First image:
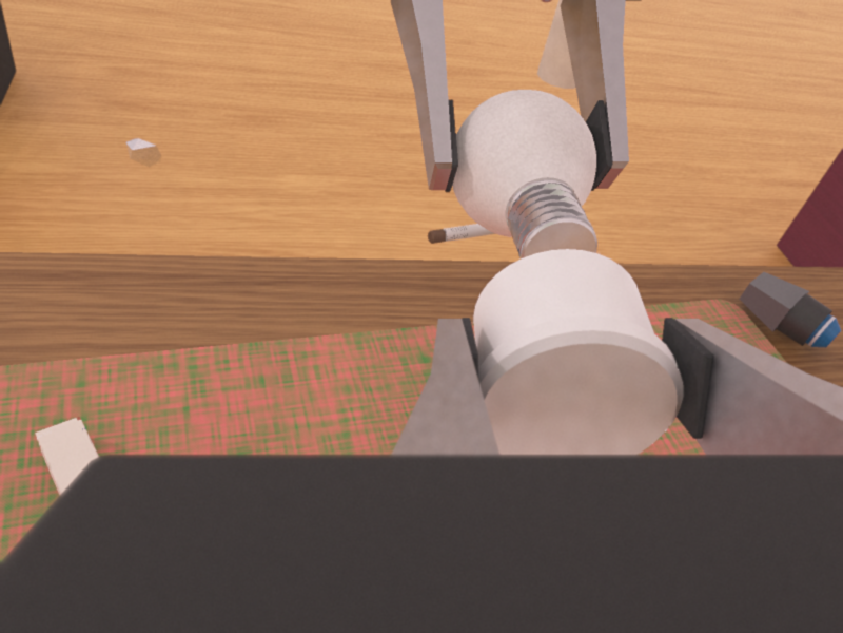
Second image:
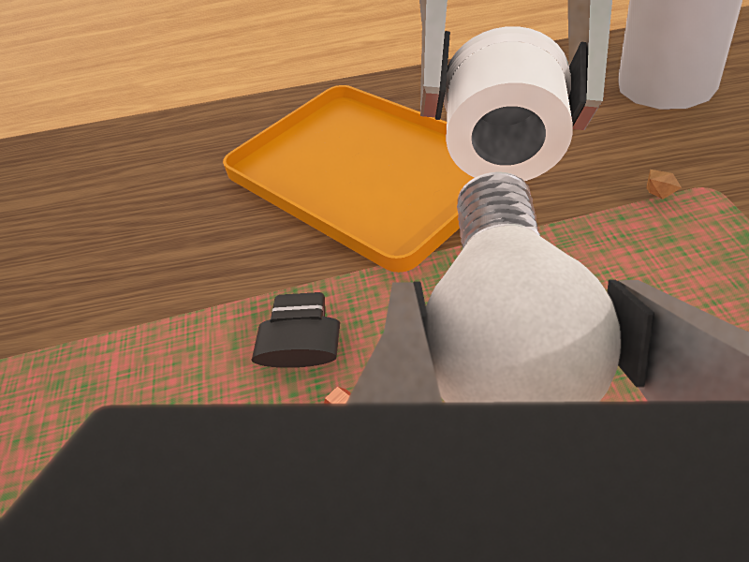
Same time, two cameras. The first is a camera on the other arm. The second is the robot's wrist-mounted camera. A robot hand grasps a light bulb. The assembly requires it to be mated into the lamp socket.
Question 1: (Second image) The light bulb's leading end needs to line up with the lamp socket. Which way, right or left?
Right

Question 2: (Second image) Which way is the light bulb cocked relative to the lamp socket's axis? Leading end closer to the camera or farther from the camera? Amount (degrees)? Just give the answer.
2° closer

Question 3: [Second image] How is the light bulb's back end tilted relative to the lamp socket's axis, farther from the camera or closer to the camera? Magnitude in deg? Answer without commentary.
2° farther

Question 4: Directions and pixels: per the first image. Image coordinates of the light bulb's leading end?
(560, 252)

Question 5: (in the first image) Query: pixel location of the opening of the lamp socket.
(556, 316)

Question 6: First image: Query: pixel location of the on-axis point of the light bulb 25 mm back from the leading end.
(533, 192)

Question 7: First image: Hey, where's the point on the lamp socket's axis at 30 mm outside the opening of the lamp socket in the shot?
(536, 227)

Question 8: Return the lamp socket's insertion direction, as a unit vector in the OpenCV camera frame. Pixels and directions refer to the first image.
[0.00, 0.65, -0.76]

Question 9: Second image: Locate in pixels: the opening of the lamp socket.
(508, 137)

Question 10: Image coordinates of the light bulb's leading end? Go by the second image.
(492, 197)

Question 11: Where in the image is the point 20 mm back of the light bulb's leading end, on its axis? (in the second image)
(504, 264)

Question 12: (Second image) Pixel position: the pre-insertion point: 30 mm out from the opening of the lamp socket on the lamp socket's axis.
(513, 222)

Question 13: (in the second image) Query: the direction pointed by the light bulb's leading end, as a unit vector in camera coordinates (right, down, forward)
[0.00, -0.78, 0.63]

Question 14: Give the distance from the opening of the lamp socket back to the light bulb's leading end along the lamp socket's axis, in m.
0.0217

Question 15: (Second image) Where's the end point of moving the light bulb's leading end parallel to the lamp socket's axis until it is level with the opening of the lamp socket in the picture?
(491, 138)

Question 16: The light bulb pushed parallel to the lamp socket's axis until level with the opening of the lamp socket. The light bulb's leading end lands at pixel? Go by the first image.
(577, 320)

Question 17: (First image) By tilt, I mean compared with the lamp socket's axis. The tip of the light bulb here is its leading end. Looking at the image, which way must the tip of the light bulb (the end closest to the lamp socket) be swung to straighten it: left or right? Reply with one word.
left

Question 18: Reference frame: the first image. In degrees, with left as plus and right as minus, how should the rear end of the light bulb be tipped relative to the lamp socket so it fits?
-6°
